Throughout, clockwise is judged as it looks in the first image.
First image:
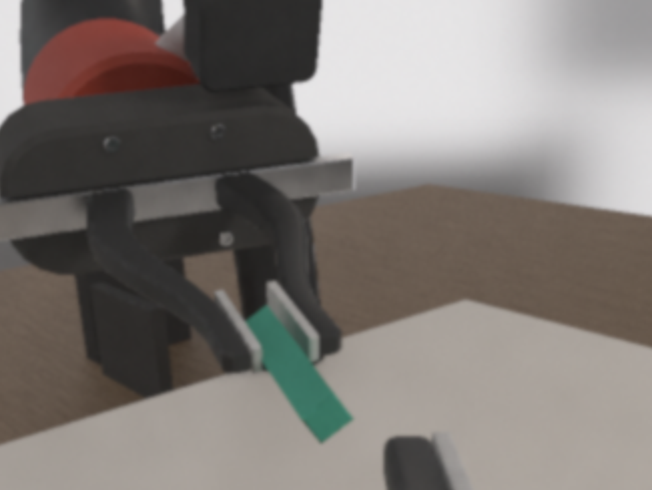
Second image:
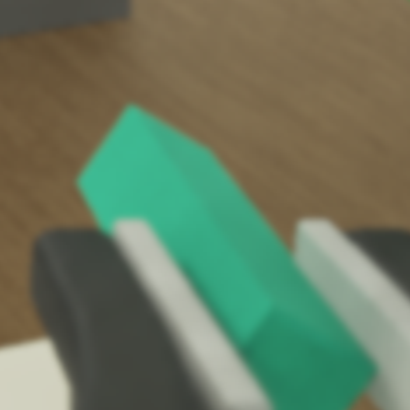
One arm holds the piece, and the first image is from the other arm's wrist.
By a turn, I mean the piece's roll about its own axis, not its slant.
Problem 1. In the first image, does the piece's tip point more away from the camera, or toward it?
Toward

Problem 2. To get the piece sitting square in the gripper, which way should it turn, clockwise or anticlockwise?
Clockwise
